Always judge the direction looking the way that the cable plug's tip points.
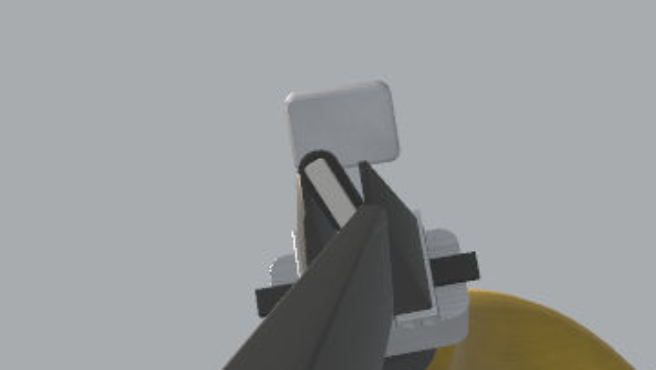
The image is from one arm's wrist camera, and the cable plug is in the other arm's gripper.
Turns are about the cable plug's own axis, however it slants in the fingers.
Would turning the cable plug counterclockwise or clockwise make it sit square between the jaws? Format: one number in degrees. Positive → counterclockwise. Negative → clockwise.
22
